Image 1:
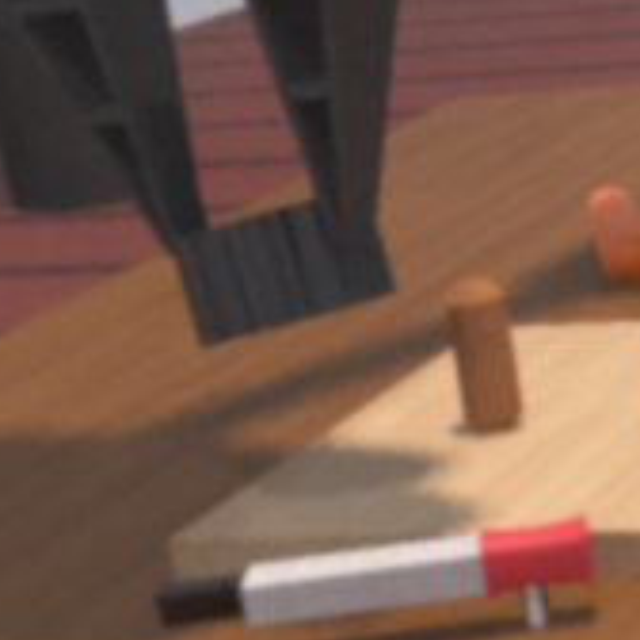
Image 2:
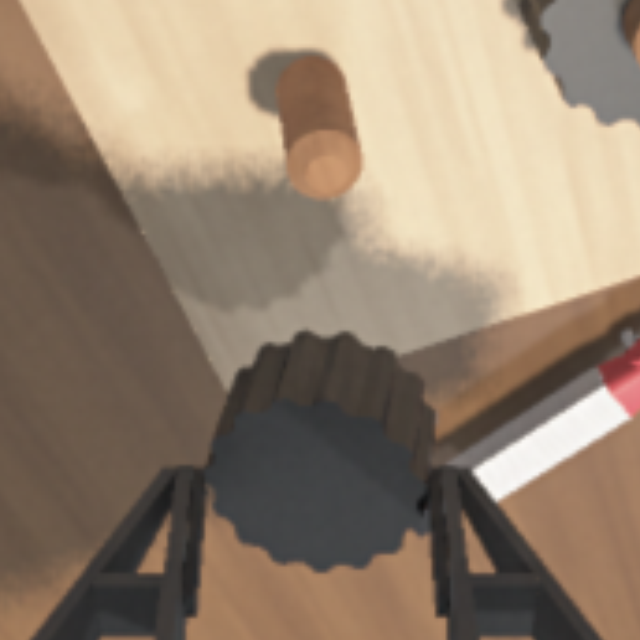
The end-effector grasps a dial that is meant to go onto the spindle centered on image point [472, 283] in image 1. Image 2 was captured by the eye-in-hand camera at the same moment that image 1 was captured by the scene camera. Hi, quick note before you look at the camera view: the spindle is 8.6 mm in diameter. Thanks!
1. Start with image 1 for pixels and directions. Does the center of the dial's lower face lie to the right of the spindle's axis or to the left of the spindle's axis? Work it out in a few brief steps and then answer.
Leading end at [300, 320], spindle at [472, 283]
Gap along the axis ≈ 3.7 mm
Pushed straight on, it lands at [305, 347]
Its miss has a component of 175.0 px to the left
Scale that way ≈ 7.47 px/mm
Offset = 175.0 / 7.47 = 23.4 mm
So: Left

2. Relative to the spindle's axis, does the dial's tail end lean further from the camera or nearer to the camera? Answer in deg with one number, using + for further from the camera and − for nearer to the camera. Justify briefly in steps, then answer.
If it were straight, the dial would be seen about 77° from end-on
It's seen about 91° from end-on
Its tail end leans 91 - 77 = 14° further from the camera, so its leading end points nearer to the camera
So: 14

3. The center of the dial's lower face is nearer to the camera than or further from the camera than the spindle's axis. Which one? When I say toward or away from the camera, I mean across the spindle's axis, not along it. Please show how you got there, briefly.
Image 1: leading end at [300, 320], spindle at [472, 283]
Image 2: leading end at [331, 419], spindle at [326, 174]
Let g be the gap along the axis, d the offset away from image 1's camera, and s the offset to the right in image 1
s ≈ -23.4 mm
In image 1 it looks -1.3 mm out along the axis: 0.98 g + 0.21 d + 0.01 s = -1.3
In image 2 it looks 29.3 mm out along the axis: 0.52 g - 0.67 d - 0.53 s = 29.3
Solving: g = 3.7 mm, d = -22.3 mm
So: Nearer

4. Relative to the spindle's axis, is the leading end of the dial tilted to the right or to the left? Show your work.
Leading end at [300, 320]
10 mm back along its center line: [278, 246]
If it were straight, that would be at [287, 245]
The difference has a component of 9.1 px to the left
At about 7.81 px/mm, that's 9.1 / 7.81 = 1.2 mm
Its tail end leans asin(1.2 / 10) = 7° that way, so its leading end points to the right
So: Right

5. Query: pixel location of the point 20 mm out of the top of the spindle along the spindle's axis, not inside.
[449, 141]

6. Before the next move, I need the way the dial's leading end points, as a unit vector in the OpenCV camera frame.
[0.28, 0.96, 0.07]

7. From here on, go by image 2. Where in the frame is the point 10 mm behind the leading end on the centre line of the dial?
[319, 468]

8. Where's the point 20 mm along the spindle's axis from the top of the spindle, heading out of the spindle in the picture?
[345, 280]

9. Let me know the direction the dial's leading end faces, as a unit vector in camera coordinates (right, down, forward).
[0.16, -0.66, 0.74]

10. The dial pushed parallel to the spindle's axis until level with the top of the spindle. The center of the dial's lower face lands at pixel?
[329, 399]
